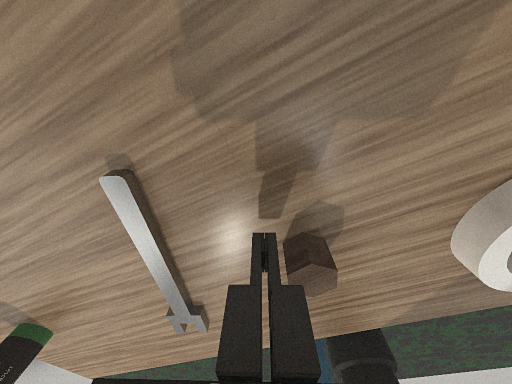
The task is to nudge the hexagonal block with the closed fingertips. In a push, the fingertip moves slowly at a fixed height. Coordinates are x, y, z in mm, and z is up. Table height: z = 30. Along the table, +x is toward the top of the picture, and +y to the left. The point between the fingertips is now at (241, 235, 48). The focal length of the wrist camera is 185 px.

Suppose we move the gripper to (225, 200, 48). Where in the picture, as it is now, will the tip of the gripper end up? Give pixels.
(308, 257)

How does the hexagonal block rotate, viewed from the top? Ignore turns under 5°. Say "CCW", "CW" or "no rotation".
CW
